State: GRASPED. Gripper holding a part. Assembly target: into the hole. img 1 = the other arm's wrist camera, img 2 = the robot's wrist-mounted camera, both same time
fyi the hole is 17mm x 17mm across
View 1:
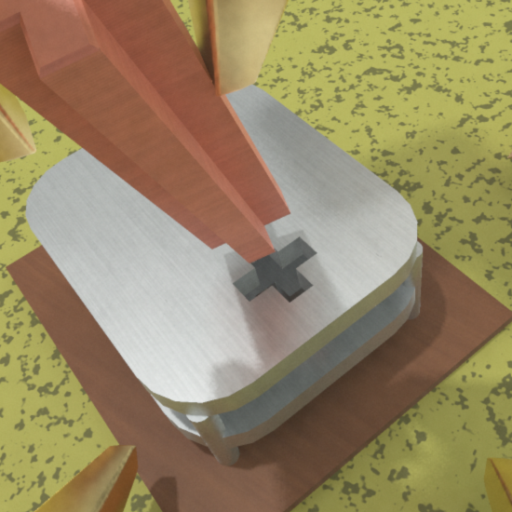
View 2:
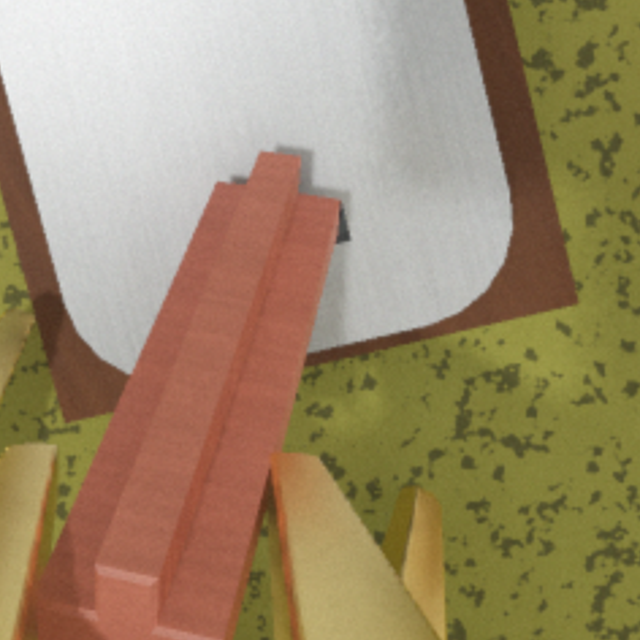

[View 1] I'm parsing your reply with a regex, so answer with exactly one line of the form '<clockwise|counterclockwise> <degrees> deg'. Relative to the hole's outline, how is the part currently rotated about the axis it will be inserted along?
clockwise 19 deg
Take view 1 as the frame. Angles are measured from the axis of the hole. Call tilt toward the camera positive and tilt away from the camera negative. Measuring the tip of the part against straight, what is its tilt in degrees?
-23°
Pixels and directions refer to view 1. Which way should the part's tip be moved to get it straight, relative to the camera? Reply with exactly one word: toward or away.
toward
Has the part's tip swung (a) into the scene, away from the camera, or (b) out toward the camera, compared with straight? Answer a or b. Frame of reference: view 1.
a
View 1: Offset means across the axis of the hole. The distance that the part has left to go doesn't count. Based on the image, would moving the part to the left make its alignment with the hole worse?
Yes
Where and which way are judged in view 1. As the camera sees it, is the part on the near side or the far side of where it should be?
the far side
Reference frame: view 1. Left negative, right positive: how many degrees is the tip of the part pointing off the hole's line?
8°
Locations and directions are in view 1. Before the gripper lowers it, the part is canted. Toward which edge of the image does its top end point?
Left
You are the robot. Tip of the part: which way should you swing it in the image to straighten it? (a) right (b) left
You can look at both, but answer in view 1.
b
